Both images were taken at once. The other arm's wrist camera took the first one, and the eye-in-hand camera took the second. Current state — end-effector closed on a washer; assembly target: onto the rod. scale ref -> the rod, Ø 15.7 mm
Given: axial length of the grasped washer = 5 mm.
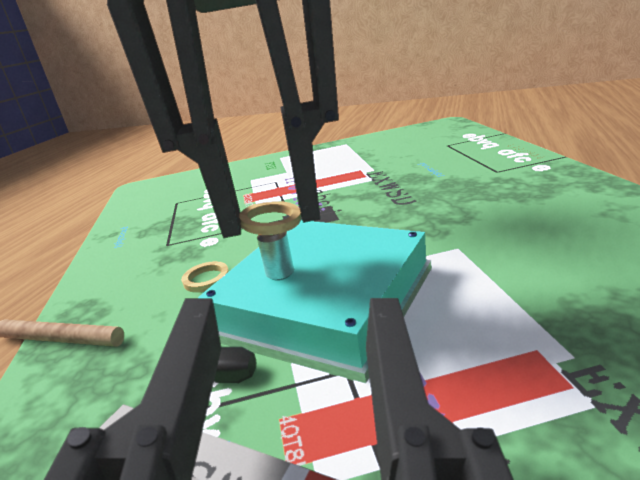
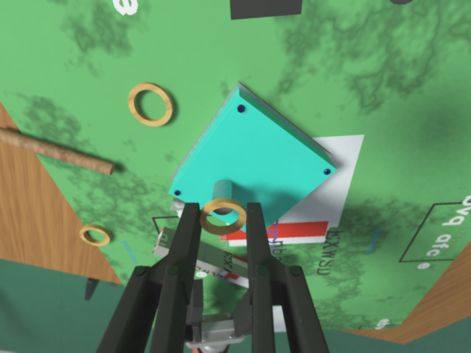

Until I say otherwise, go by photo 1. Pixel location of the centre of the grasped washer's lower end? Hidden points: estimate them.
x=270, y=221
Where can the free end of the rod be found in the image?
x=271, y=231
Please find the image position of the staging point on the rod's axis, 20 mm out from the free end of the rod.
x=262, y=195
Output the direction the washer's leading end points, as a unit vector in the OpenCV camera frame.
[0.04, 0.88, 0.47]
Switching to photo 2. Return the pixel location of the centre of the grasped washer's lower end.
x=223, y=214
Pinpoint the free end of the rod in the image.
x=221, y=209
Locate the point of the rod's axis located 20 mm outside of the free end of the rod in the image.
x=220, y=232
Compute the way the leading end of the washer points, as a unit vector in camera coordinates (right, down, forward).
[-0.11, -0.59, 0.80]
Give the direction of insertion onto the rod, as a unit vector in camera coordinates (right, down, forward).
[0.00, -0.58, 0.81]
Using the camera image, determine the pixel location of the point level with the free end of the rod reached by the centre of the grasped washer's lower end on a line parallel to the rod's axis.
x=223, y=209
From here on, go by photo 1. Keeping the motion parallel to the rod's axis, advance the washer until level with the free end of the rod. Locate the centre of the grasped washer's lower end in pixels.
x=272, y=231
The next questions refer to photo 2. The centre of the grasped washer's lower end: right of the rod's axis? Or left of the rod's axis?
right
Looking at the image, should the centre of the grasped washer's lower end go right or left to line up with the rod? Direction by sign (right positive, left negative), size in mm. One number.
-0.9
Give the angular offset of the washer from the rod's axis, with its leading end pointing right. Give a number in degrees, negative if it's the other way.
-6
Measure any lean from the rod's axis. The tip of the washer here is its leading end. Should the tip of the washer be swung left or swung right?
It should be swung right.
